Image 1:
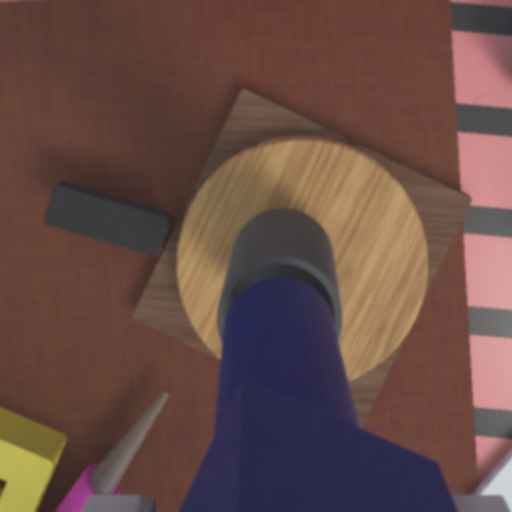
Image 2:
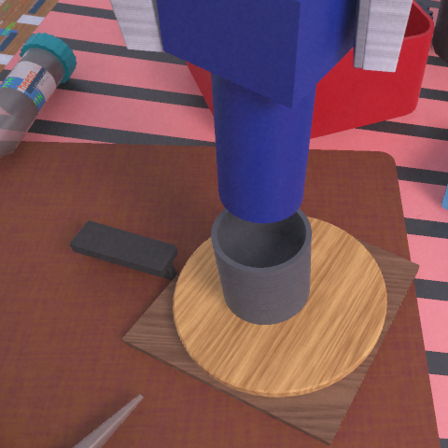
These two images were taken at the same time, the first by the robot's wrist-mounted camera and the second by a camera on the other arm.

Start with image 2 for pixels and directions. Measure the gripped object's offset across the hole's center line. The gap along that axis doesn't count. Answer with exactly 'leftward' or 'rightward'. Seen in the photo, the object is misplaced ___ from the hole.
rightward

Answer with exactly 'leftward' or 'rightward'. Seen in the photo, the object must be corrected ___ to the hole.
leftward

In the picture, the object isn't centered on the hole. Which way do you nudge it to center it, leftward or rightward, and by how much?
Leftward, 1.0 mm

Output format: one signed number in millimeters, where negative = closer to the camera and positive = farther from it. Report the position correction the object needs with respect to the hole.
-5.6

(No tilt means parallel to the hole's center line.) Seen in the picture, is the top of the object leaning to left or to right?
right

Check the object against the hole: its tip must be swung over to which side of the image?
Right

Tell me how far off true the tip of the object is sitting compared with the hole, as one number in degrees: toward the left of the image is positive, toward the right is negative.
4°
